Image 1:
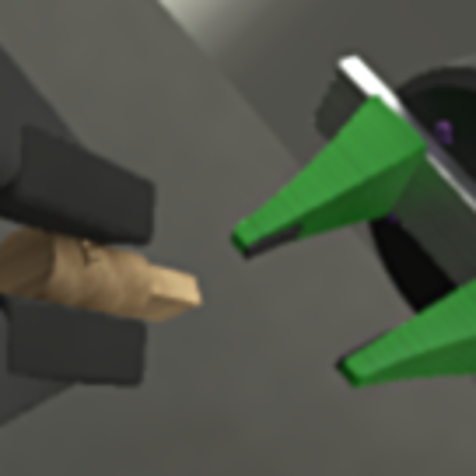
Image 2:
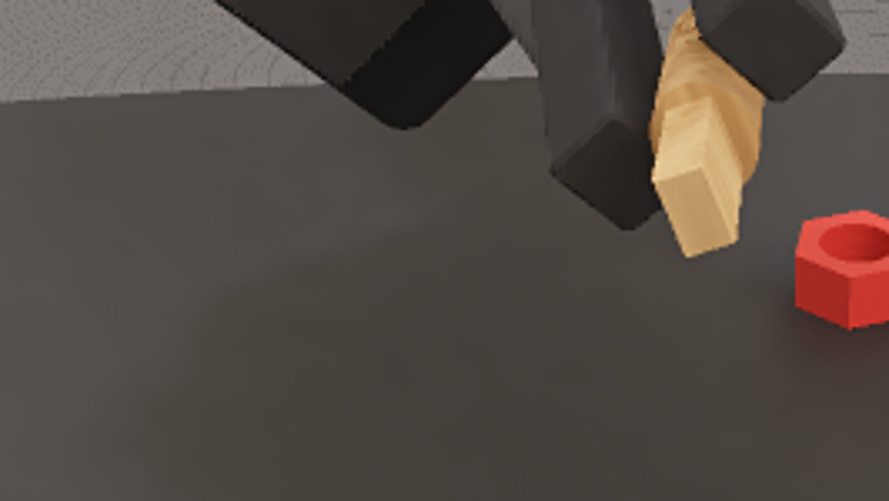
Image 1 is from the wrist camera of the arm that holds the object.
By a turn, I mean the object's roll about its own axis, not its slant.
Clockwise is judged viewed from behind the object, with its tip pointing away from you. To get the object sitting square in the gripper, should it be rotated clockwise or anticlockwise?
clockwise
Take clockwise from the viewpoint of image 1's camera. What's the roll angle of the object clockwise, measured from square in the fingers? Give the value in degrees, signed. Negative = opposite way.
-23
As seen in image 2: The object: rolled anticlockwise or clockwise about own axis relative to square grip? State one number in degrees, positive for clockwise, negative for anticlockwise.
23
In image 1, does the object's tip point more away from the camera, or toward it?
away
